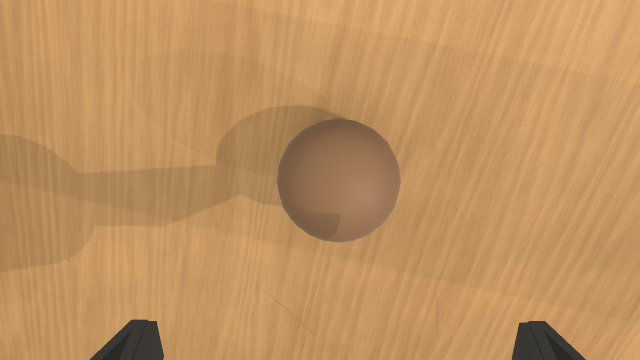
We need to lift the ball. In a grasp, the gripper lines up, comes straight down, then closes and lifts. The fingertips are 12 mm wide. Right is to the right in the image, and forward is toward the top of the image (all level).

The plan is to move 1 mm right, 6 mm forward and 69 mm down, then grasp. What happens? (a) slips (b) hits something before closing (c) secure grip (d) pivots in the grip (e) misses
c
